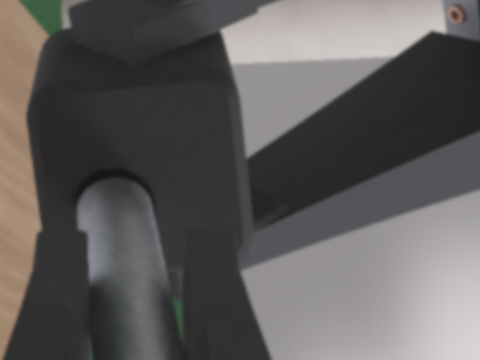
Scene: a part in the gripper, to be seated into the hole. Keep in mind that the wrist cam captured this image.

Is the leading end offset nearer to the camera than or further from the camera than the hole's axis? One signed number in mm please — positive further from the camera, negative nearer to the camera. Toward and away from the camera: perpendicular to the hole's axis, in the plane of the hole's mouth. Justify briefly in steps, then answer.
Leading end at x=113, y=208, hole at x=113, y=206
Gap along the axis ≈ 0.9 mm
Pushed straight in, it lands at x=113, y=205
Its miss has a component of 0.9 px nearer to the camera
Scale that way ≈ 5.75 px/mm
Offset = 0.9 / 5.75 = 0.2 mm
Answer: -0.2

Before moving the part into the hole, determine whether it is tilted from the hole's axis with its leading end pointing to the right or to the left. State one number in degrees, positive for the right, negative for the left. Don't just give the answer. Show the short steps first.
Leading end at x=113, y=208
30 mm back along its center line: x=134, y=331
If it were straight, that would be at x=111, y=309
The difference has a component of 23.0 px to the right
At about 7.38 px/mm, that's 23.0 / 7.38 = 3.1 mm
Its tail end leans asin(3.1 / 30) = 6° that way, so its leading end points to the left
Answer: -6

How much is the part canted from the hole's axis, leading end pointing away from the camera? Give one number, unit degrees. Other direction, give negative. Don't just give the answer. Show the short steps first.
Leading end at x=113, y=208
30 mm back along its center line: x=134, y=331
If it were straight, that would be at x=111, y=309
The difference has a component of 22.3 px further from the camera
At about 6.73 px/mm, that's 22.3 / 6.73 = 3.3 mm
Its tail end leans asin(3.3 / 30) = 6° that way, so its leading end points nearer to the camera
Answer: -6

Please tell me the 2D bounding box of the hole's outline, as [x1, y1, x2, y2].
[74, 169, 152, 243]

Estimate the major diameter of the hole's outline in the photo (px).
79

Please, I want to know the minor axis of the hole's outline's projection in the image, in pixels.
73

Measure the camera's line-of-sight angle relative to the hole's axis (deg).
26

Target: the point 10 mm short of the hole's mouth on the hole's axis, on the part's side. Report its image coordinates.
x=112, y=236

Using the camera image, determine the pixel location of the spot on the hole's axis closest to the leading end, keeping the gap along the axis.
x=113, y=209

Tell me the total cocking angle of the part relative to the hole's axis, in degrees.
9
